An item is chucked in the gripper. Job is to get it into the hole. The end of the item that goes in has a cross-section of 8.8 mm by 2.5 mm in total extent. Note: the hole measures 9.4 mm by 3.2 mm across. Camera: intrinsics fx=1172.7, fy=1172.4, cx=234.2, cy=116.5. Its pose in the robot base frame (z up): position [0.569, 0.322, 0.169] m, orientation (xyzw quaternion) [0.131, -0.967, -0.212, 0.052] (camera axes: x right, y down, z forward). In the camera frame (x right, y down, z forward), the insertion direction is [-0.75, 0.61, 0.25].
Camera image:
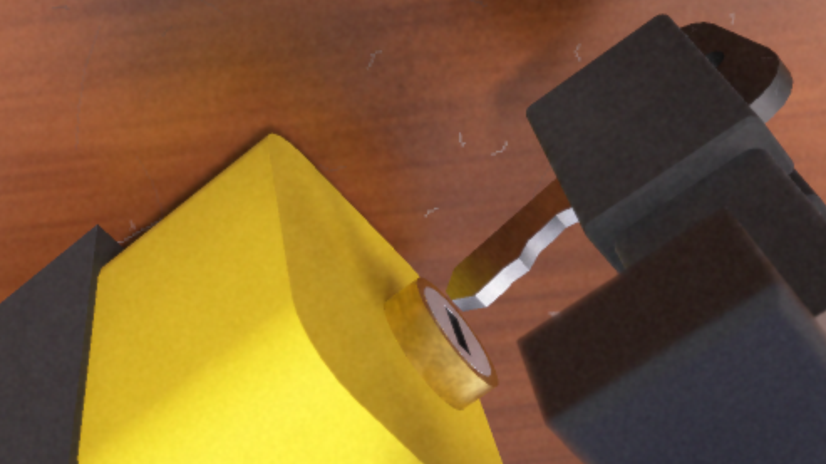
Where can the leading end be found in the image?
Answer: (453, 301)

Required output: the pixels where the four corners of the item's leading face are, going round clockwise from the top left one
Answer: (445, 291), (456, 302), (462, 311), (451, 300)

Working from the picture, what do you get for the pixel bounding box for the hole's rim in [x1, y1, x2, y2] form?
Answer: [443, 304, 471, 358]

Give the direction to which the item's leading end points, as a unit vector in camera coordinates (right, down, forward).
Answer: [-0.73, 0.67, 0.10]

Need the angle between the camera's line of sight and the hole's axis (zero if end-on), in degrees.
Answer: 77.8

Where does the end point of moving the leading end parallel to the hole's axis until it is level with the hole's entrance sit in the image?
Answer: (439, 312)

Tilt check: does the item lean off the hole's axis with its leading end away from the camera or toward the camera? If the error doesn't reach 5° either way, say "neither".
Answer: Toward

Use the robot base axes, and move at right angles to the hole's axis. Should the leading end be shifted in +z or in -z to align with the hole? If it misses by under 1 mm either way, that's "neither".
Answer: neither

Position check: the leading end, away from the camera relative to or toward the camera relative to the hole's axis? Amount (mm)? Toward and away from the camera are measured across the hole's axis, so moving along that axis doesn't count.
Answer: 3 mm toward

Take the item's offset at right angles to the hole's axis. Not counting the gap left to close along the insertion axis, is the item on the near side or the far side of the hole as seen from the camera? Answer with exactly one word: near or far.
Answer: near

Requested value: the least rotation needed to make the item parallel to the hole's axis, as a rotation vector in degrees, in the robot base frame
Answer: [-8, 5, 0]

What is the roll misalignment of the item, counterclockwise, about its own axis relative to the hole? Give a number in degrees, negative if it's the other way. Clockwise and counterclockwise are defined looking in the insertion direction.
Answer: -0.5

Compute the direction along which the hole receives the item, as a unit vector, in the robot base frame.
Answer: [0.54, 0.84, 0.00]

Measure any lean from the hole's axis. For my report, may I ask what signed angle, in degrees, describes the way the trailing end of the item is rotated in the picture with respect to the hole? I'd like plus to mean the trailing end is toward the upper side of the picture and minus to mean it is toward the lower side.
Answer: +5.6°

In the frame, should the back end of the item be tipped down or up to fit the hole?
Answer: down

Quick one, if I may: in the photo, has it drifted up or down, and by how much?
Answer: Up, 4 mm

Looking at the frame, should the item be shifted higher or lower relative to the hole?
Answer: Lower
